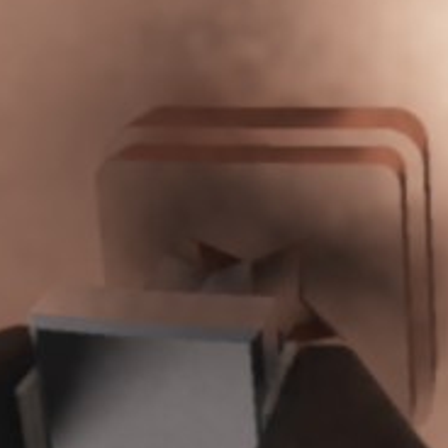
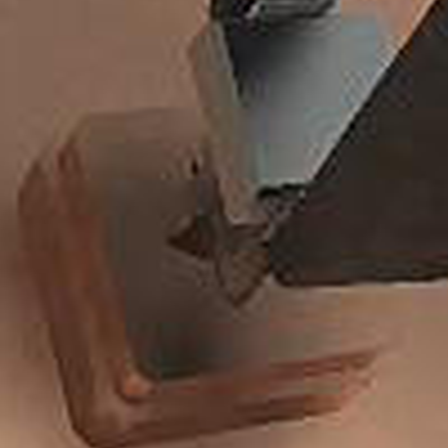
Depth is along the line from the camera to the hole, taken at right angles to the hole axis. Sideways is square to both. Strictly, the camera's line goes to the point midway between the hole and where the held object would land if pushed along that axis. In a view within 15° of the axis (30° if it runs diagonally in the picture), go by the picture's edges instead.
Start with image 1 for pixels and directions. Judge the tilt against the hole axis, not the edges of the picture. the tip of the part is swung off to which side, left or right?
left
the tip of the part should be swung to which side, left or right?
right
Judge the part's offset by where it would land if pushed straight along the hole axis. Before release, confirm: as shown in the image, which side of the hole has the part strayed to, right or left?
Left
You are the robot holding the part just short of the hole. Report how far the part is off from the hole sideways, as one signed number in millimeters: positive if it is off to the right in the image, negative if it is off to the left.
-3.8 mm
